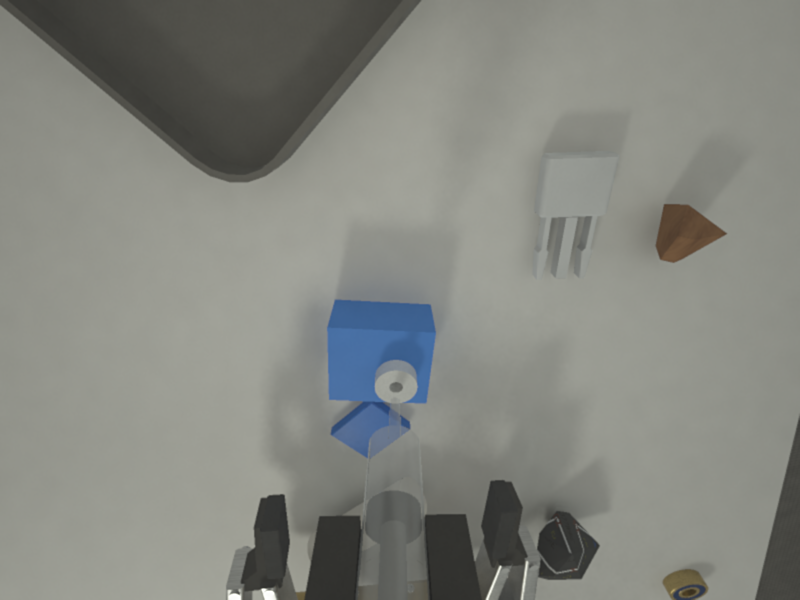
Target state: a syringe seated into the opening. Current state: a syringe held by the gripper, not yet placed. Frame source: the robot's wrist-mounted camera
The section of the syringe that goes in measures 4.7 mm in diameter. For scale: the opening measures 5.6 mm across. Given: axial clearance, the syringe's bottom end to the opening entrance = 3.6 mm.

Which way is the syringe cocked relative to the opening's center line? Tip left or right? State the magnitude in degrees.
right, 1°

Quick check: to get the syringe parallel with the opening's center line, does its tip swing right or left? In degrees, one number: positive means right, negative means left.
-1

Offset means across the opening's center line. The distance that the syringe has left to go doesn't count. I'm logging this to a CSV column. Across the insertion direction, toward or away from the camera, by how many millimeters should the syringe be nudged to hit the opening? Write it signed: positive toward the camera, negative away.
4.1

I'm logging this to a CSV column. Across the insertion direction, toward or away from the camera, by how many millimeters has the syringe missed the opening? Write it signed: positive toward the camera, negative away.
-4.1

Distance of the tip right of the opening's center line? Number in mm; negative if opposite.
-0.5

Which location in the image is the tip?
(395,401)

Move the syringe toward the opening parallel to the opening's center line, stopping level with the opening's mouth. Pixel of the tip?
(394,395)

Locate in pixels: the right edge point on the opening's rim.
(402,387)

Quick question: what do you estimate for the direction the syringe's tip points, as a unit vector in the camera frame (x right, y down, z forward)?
[0.00, -0.44, 0.90]

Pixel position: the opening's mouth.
(396,387)

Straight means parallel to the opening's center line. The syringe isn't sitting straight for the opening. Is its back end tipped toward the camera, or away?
Toward

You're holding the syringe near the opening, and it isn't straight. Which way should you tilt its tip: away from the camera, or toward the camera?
toward

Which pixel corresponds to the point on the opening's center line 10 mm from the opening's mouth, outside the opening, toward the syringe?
(396,404)
